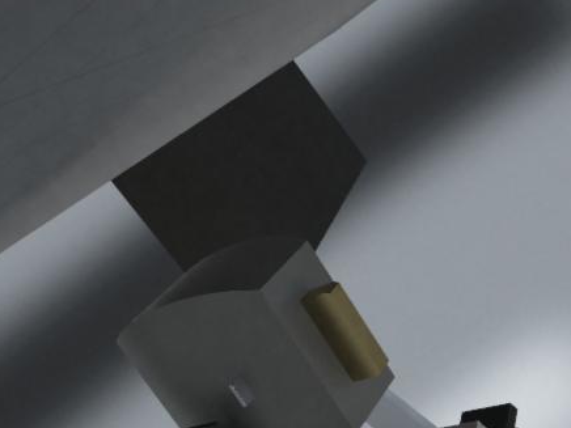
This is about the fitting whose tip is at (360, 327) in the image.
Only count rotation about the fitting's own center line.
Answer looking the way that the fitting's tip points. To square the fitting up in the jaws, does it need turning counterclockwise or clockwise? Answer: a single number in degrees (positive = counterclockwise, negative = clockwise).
-20
